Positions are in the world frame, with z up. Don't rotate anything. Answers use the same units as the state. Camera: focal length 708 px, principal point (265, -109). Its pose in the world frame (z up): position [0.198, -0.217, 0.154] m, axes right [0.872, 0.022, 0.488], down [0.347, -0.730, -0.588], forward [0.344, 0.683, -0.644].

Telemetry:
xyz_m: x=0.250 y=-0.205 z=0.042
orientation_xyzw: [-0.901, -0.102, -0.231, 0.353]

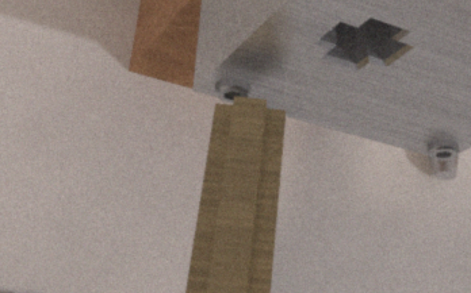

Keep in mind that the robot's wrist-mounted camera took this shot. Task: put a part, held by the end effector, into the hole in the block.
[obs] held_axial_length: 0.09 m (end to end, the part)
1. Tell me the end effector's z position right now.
0.042
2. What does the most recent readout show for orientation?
[-0.901, -0.102, -0.231, 0.353]
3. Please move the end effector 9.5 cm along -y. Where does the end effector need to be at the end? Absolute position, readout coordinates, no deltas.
x=0.250 y=-0.300 z=0.042
